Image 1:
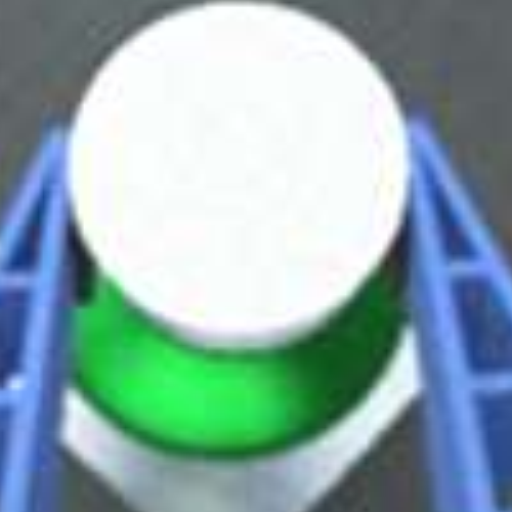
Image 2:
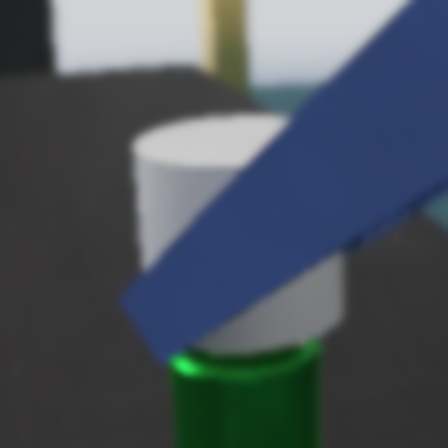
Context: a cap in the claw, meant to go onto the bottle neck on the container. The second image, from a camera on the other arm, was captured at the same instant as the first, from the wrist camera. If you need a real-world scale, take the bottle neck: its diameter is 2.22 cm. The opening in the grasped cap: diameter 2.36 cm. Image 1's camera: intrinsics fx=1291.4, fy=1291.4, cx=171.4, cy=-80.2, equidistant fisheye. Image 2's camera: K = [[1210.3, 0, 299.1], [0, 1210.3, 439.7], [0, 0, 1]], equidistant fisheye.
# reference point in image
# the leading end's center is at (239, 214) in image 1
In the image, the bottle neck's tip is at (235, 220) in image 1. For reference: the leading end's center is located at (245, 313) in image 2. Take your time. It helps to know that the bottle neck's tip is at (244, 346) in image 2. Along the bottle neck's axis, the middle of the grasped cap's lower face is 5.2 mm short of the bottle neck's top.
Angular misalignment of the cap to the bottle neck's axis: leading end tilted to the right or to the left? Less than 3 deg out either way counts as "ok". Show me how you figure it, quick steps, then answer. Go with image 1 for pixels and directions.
Leading end at (239, 214)
20 mm back along its center line: (238, 177)
If it were straight, that would be at (247, 175)
The difference has a component of 8.5 px to the left
At about 11.27 px/mm, that's 8.5 / 11.27 = 0.8 mm
Its tail end leans asin(0.8 / 20) = 2° that way, so its leading end points to the right
Final answer: ok
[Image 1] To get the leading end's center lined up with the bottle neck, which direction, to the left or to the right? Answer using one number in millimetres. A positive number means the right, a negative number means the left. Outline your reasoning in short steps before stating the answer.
Leading end at (239, 214), bottle neck at (235, 220)
Gap along the axis ≈ 5.2 mm
Pushed straight on, it lands at (237, 222)
Its miss has a component of 1.4 px to the right
Scale that way ≈ 9.3 px/mm
Offset = 1.4 / 9.3 = 0.2 mm
Final answer: -0.2
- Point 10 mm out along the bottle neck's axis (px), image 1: (239, 203)
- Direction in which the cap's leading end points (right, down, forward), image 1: [0.05, 0.38, 0.92]
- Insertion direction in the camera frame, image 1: [0.01, 0.39, 0.92]
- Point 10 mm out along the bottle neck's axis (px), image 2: (242, 281)
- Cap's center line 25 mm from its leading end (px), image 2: (237, 146)
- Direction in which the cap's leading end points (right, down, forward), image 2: [0.02, 0.88, 0.47]
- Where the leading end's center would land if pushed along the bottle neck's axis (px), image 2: (246, 346)
